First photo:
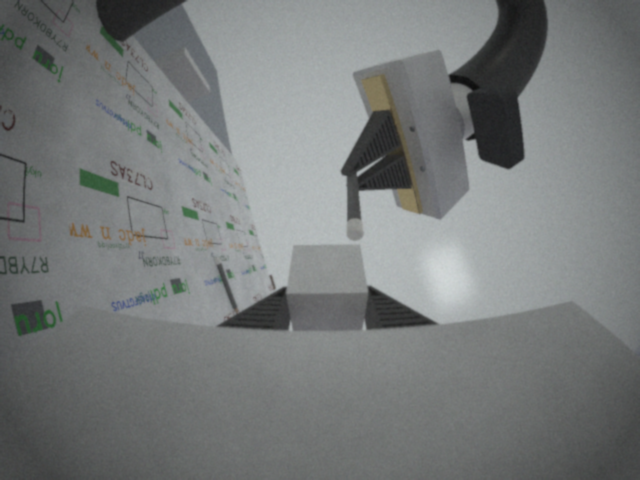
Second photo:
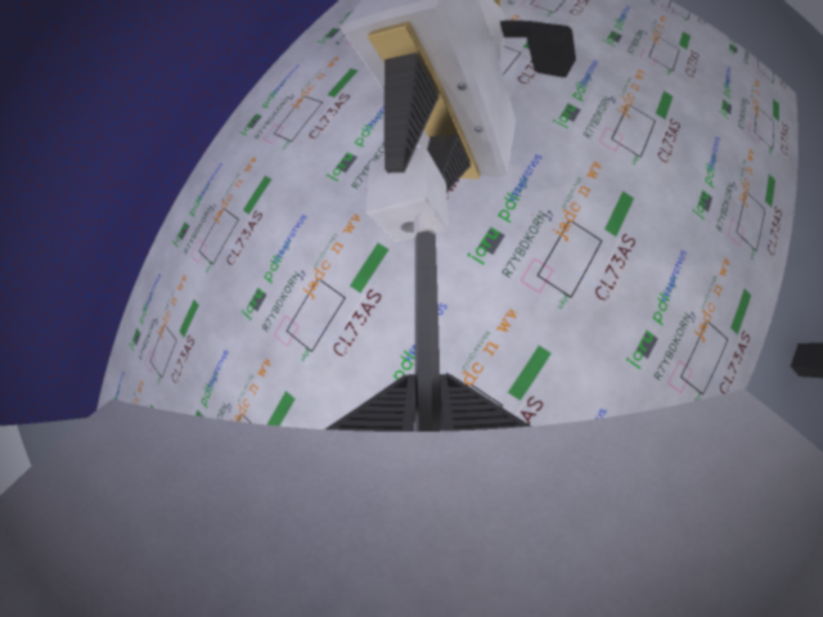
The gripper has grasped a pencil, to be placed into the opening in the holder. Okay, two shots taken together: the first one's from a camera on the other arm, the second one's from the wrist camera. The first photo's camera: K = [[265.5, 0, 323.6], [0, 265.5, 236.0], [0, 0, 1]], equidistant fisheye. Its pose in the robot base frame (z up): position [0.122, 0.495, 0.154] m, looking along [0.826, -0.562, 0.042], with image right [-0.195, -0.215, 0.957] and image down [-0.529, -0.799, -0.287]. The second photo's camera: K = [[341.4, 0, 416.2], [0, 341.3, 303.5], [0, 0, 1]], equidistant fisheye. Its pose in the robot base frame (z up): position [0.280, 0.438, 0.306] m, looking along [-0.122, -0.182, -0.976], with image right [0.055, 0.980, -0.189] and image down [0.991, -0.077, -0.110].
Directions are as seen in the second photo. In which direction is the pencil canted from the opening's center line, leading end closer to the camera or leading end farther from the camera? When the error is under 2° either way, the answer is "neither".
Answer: farther
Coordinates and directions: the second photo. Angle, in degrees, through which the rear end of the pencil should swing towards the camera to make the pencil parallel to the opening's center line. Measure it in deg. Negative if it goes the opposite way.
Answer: -4
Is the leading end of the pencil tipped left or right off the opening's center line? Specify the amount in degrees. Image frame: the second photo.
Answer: right, 1°
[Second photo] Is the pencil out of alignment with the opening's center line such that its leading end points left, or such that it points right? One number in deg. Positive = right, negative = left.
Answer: 1
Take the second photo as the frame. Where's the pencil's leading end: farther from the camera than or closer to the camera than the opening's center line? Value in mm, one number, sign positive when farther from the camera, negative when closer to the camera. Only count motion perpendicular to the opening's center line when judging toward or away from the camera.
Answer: -22.0
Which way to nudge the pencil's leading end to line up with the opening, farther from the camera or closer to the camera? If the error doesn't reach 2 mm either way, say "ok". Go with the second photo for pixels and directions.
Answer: farther
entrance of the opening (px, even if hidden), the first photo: (319, 268)
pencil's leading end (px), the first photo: (355, 235)
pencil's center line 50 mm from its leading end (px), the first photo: (352, 190)
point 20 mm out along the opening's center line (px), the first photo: (319, 244)
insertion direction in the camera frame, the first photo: [0.00, 0.58, -0.82]
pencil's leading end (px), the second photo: (424, 217)
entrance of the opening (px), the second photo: (410, 227)
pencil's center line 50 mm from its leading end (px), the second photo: (426, 334)
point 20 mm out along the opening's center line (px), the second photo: (411, 264)
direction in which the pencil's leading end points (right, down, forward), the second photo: [0.00, -0.93, 0.38]
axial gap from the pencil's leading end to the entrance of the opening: 8.6 mm
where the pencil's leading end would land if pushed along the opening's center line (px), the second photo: (424, 200)
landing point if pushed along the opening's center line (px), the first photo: (356, 245)
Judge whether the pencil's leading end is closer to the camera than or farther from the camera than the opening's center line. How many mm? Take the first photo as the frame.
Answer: closer, 12.9 mm
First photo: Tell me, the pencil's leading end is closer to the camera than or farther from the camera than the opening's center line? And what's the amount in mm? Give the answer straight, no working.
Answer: closer, 12.9 mm
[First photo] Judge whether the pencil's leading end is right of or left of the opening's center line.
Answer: right
